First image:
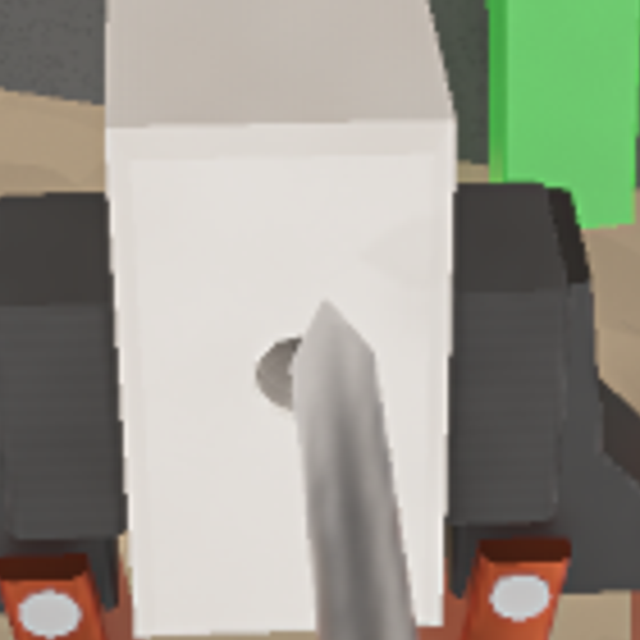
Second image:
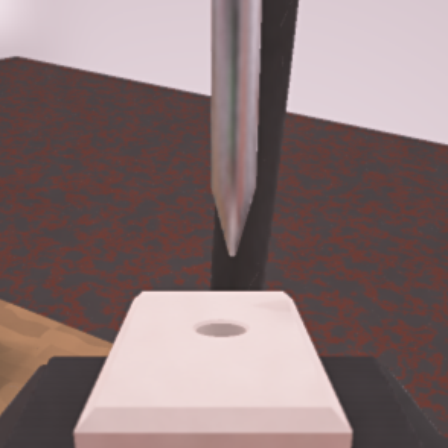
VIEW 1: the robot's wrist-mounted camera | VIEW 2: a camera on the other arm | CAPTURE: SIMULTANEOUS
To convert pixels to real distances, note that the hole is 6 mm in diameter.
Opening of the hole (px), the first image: (299, 377)
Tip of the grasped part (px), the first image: (326, 305)
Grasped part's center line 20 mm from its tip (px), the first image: (346, 470)
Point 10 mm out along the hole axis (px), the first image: (307, 454)
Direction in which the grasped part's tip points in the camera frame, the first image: [-0.09, -0.61, 0.79]
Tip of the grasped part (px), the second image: (232, 255)
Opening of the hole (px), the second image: (221, 327)
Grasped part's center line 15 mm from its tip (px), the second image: (234, 123)
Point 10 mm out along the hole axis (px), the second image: (221, 240)
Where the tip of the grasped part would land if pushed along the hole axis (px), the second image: (231, 305)
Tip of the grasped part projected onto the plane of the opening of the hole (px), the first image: (320, 257)
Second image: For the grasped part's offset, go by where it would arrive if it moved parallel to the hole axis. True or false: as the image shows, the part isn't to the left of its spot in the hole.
True
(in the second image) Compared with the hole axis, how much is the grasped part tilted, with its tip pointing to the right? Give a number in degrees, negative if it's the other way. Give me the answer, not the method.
0
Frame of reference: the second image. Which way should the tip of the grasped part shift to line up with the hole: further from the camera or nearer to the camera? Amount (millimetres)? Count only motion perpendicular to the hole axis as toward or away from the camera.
Nearer, 9.2 mm
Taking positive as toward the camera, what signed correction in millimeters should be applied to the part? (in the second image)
+9.2 mm
